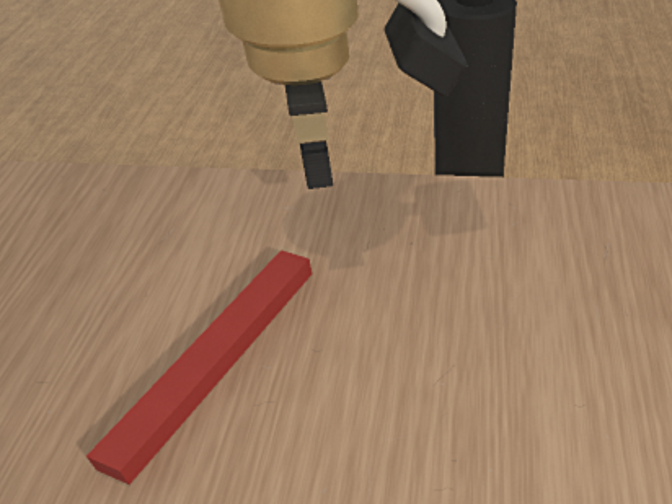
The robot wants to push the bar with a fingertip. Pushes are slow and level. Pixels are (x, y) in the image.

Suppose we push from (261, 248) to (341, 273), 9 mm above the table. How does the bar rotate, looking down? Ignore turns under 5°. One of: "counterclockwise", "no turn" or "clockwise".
clockwise
